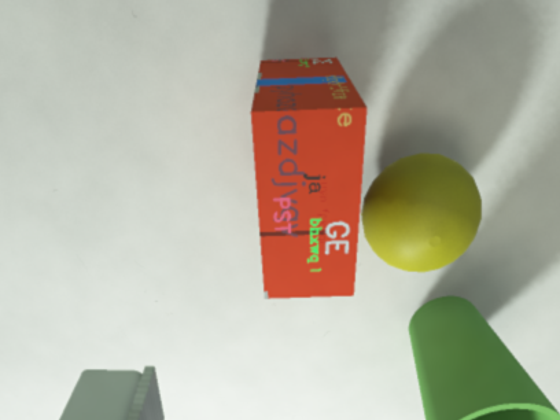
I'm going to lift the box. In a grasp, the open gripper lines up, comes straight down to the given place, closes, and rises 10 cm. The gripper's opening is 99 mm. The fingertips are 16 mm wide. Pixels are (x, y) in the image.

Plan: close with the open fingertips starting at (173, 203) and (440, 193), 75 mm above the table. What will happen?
It's held firmly, and lifts cleanly.
